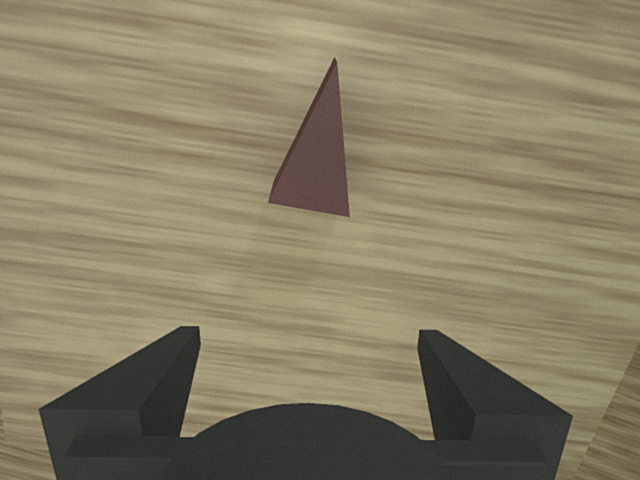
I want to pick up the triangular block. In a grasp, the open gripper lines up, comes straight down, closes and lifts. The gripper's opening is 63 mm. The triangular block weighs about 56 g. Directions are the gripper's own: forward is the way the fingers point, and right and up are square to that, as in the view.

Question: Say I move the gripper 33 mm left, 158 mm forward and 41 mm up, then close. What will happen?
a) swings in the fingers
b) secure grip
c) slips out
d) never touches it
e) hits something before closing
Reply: e

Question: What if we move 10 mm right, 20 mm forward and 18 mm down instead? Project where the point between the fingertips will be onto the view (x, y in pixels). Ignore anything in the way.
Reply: (338, 347)

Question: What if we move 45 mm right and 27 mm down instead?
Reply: (451, 410)
